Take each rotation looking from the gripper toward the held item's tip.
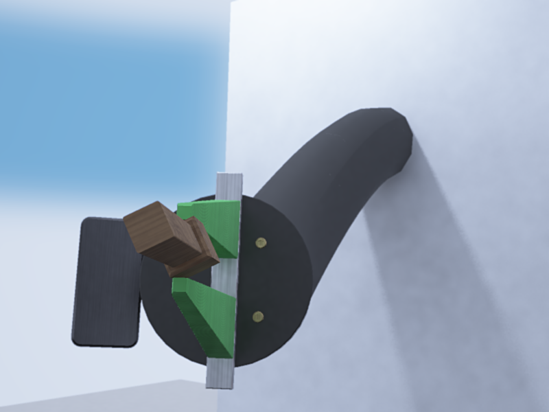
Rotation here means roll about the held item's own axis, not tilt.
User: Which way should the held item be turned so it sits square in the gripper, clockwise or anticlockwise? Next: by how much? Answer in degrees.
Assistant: Anticlockwise, 27.1 degrees

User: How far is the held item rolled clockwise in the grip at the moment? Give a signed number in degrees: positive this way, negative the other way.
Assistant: 27.1

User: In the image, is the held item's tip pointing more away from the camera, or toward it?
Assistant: Toward
